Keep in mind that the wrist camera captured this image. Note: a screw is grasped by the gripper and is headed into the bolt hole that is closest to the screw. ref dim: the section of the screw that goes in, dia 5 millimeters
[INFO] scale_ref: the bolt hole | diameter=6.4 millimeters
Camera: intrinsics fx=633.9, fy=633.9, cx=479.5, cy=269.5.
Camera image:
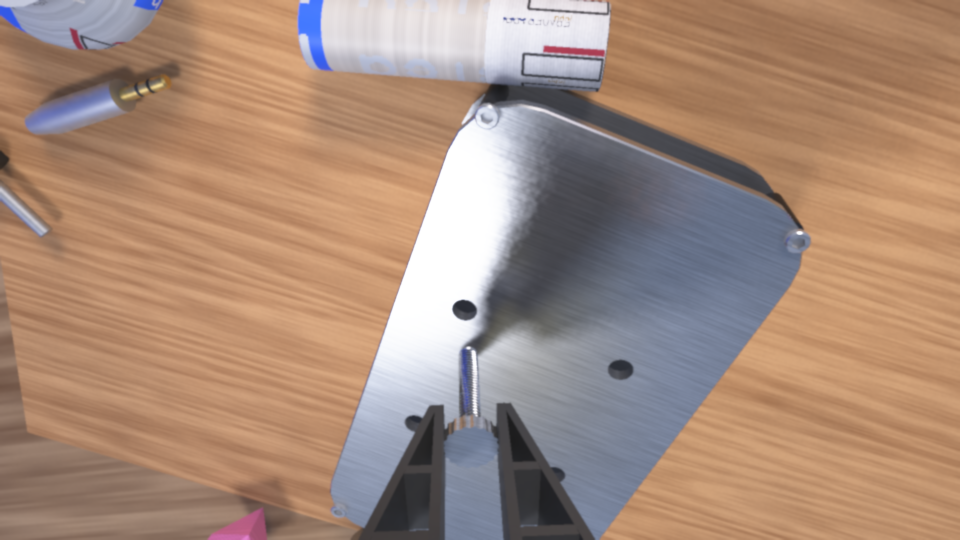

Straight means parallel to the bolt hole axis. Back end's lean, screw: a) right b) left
a
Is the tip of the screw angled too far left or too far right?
Too far left
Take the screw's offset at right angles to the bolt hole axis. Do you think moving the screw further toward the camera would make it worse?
No
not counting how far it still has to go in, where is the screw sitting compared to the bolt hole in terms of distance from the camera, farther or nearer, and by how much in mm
farther, 12.6 mm
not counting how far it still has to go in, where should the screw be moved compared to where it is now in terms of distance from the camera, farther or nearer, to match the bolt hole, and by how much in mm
nearer, 12.6 mm
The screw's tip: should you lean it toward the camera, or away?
toward
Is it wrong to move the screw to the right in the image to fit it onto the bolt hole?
Yes
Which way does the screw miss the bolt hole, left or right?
right
